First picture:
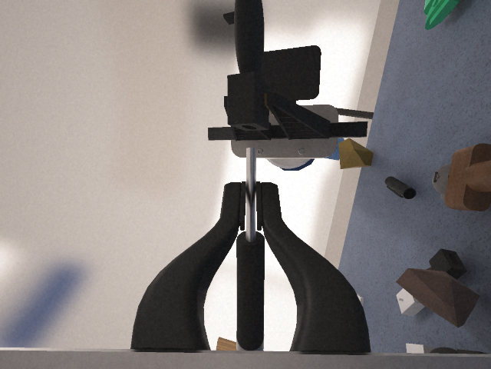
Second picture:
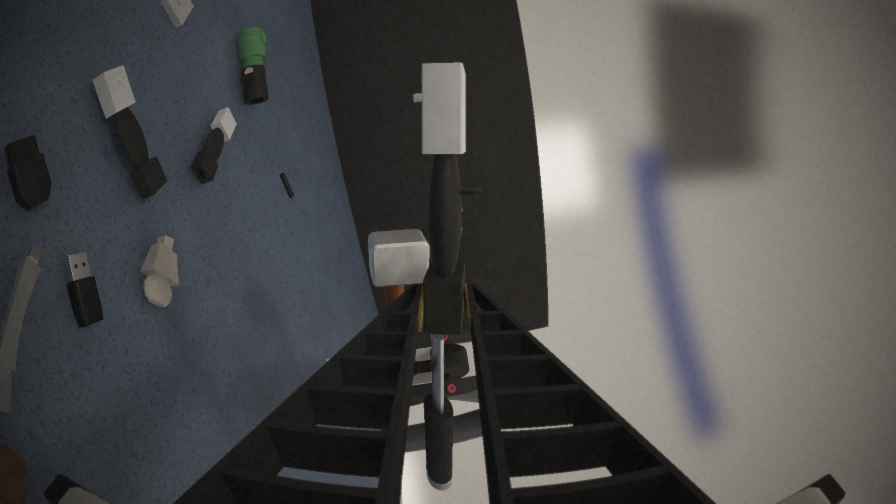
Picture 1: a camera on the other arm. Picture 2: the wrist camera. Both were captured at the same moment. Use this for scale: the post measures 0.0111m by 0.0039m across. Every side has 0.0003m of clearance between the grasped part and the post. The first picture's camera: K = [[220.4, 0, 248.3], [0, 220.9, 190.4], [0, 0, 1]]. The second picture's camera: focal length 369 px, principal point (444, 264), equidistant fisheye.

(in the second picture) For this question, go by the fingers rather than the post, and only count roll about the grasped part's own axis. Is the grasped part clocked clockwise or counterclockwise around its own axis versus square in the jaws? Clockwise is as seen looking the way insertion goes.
clockwise
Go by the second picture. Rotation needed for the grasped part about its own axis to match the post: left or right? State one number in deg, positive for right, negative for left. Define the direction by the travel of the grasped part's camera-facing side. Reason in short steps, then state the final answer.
Across its leading end, its midline runs from (428, 320) to (462, 321)
Matched to the post, that would run from (428, 323) to (461, 318)
So it's rolled about 21° left
So: 21
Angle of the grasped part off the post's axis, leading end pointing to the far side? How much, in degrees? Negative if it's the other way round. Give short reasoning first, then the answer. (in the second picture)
If it were straight, the grasped part would be seen about 62° from end-on
It's seen about 62° from end-on
Its back end leans 62 - 62 = 0°
So: 0
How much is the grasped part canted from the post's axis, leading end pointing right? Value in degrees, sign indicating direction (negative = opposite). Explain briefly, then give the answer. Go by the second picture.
Leading end at (445, 320)
50 mm back along its center line: (445, 164)
If it were straight, that would be at (445, 164)
The difference has a component of 0.0 px left
At about 3.49 px/mm, that's 0.0 / 3.49 = 0.0 mm
Its back end leans asin(0.0 / 50) = 0° that way
So: 0
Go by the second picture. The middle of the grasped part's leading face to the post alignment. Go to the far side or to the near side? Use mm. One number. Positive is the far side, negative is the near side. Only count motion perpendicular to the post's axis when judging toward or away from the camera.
7.6
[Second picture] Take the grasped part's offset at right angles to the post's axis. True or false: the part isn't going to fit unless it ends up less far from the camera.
False
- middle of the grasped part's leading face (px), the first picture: (249, 127)
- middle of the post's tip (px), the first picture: (251, 148)
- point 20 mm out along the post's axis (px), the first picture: (251, 92)
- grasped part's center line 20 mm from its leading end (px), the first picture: (249, 75)
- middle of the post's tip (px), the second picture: (437, 332)
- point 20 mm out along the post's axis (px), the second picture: (436, 280)
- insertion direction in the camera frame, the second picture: [0.00, 0.94, 0.33]
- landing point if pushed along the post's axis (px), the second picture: (445, 344)
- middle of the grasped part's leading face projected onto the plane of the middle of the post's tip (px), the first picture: (249, 149)
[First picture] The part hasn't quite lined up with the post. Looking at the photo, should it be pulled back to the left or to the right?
It should be pulled back to the right.
